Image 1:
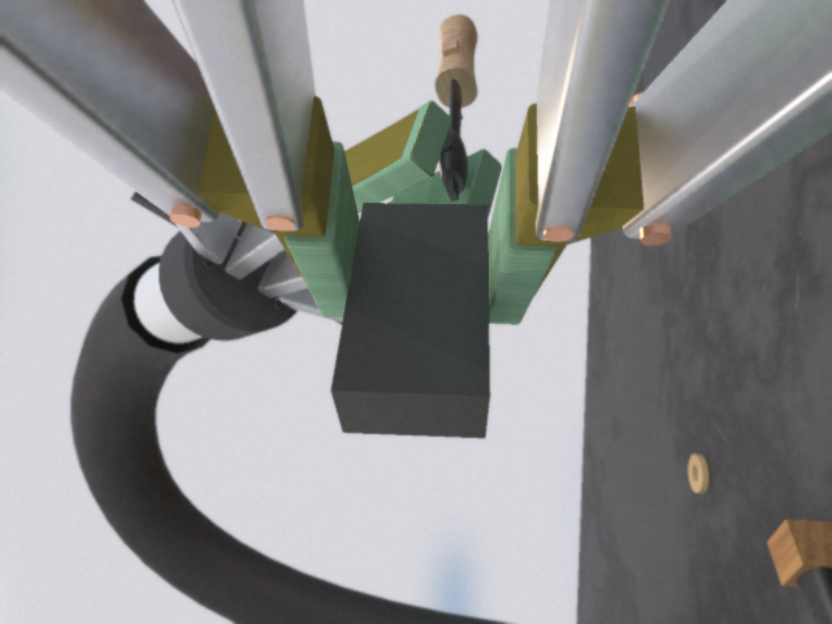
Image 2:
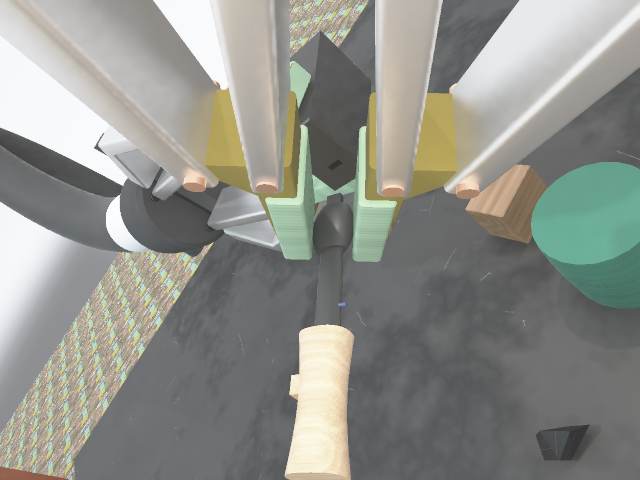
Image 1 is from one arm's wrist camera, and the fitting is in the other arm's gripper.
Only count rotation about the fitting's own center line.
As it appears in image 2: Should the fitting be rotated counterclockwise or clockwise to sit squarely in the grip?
clockwise
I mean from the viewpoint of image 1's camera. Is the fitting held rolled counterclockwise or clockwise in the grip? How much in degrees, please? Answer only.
clockwise, 25.1 degrees
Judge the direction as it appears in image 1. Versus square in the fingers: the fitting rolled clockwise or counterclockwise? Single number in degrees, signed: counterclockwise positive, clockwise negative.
-25.1
